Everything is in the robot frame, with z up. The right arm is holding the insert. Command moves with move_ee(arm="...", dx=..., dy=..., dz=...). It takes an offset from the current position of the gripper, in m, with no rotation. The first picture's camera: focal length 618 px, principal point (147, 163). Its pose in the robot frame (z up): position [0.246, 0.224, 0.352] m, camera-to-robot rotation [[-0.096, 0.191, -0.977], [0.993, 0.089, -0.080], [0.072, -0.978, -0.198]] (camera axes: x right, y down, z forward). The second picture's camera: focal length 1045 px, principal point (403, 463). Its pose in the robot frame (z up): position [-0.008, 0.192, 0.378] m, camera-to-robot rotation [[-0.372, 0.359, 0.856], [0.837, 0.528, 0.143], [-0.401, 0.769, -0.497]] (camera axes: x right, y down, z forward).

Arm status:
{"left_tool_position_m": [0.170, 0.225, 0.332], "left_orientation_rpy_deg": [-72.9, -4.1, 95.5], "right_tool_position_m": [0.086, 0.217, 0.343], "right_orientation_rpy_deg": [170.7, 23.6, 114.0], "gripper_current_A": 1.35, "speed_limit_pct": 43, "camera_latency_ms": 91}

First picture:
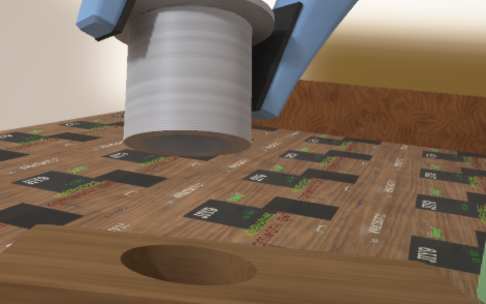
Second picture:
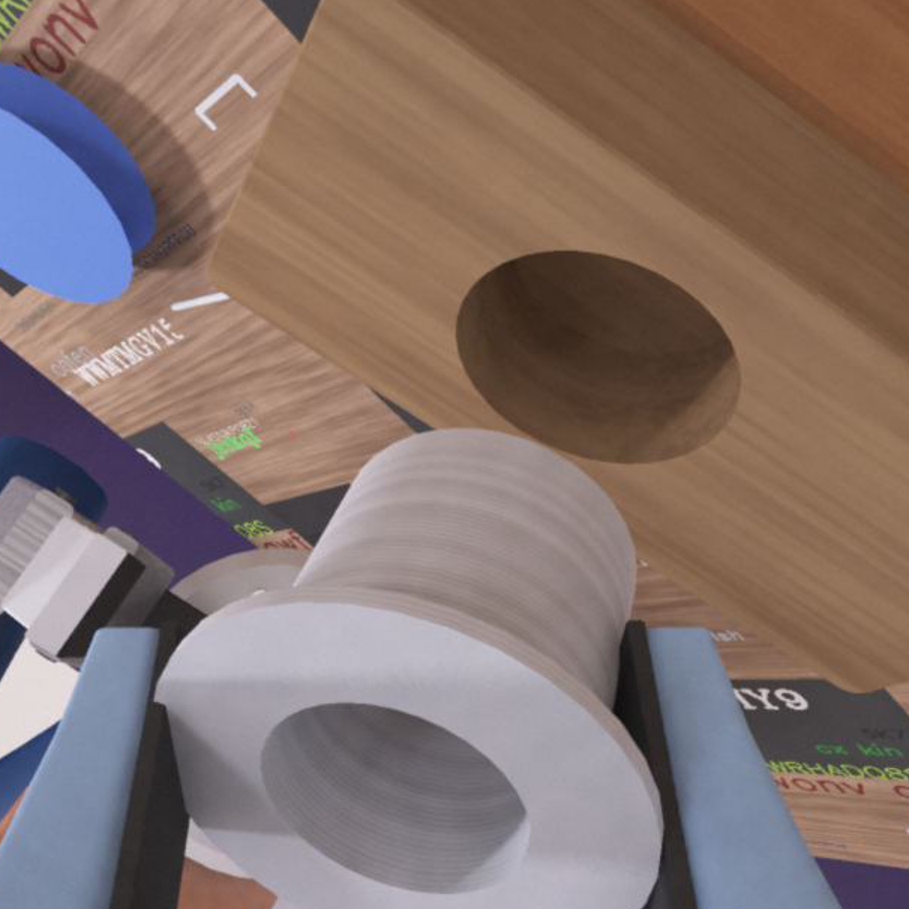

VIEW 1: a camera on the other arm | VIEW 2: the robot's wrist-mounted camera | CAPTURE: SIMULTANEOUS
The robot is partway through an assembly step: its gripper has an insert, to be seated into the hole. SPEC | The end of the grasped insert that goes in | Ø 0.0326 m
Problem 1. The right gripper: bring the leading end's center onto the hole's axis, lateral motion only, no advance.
move_ee(arm="right", dx=-0.001, dy=0.003, dz=0.000)
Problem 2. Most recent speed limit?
43%
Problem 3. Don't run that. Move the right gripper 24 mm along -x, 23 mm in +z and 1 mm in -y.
move_ee(arm="right", dx=-0.024, dy=-0.001, dz=0.023)
